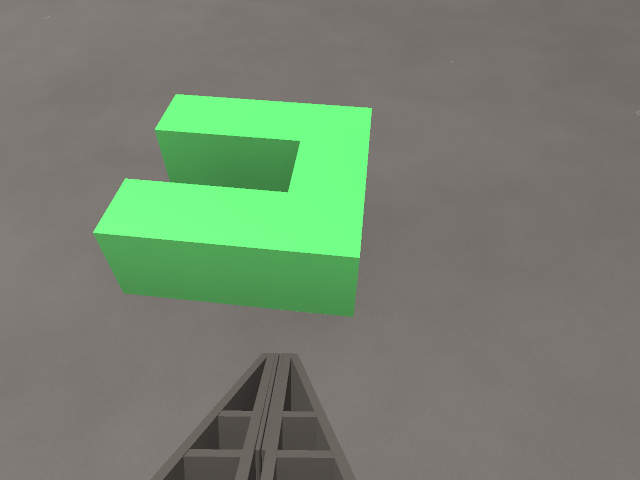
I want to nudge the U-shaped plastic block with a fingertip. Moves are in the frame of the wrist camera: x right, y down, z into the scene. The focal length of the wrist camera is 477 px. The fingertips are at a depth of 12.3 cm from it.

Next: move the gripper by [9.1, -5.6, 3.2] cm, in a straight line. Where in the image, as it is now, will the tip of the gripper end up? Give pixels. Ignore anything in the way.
[568, 176]

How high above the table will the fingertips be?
2.8 cm

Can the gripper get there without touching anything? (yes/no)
yes

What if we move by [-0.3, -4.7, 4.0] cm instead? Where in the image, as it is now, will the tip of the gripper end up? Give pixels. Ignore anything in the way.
[281, 207]
